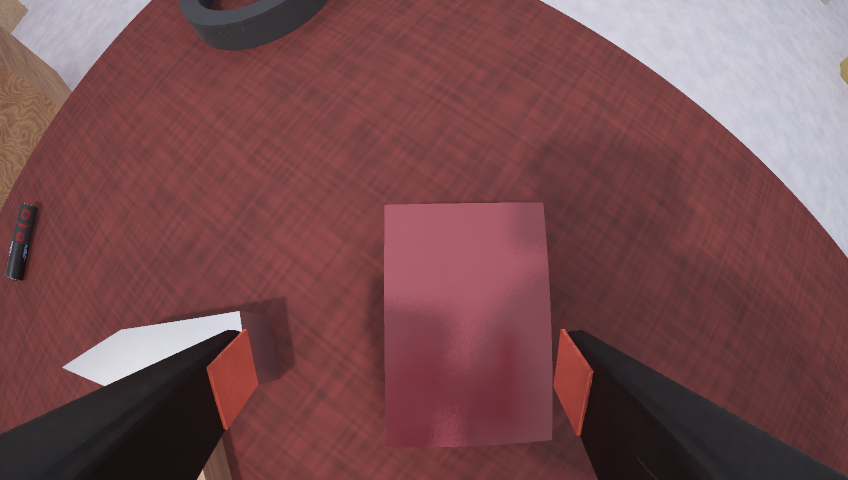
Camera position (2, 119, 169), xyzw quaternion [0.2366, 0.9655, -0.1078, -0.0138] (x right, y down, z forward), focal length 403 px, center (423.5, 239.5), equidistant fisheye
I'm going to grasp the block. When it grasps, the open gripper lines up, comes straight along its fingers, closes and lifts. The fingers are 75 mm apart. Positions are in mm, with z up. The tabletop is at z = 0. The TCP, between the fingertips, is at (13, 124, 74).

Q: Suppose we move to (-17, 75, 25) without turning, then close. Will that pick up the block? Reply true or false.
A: false
